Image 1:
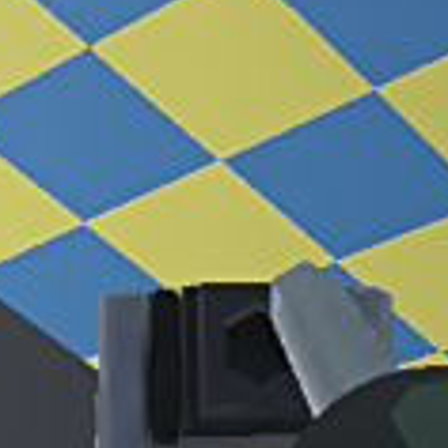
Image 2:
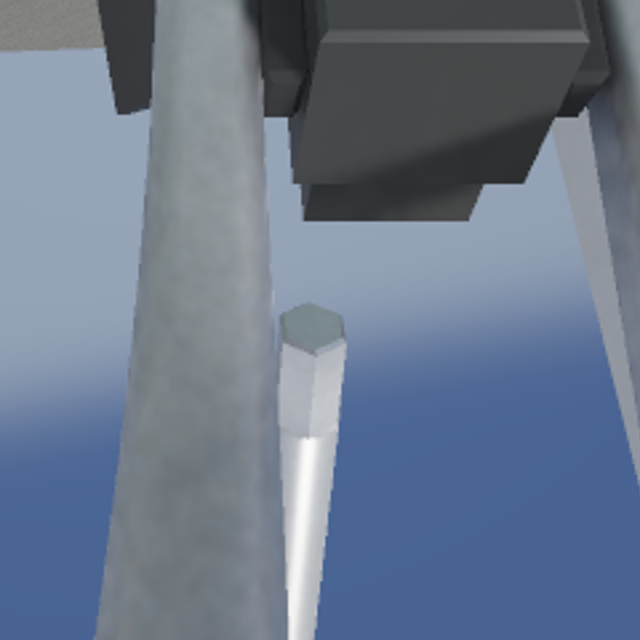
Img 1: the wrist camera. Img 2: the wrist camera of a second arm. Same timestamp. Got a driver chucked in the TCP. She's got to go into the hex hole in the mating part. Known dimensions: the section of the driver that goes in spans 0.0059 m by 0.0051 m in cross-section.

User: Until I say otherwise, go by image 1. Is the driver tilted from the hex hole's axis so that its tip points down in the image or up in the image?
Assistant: Up
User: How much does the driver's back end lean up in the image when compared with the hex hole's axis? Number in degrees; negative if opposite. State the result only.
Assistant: -22
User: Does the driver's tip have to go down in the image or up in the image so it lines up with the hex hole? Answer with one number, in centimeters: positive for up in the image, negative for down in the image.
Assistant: 0.15
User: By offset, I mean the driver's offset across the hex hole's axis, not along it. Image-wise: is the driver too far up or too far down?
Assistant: Too far down
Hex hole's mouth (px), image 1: (259, 343)
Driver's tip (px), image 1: (304, 297)
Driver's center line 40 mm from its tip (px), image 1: (370, 416)
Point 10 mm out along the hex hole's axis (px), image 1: (267, 322)
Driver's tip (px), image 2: (312, 325)
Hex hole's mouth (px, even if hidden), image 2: (375, 143)
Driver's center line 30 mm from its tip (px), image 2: (290, 560)
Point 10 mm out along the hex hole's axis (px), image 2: (356, 211)
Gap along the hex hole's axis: 2.74 cm
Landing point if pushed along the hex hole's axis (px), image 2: (355, 164)
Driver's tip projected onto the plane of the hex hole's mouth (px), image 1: (275, 359)
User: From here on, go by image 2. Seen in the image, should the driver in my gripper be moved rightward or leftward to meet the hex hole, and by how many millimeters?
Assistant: Rightward, 0.9 mm
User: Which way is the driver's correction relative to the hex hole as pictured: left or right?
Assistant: Right
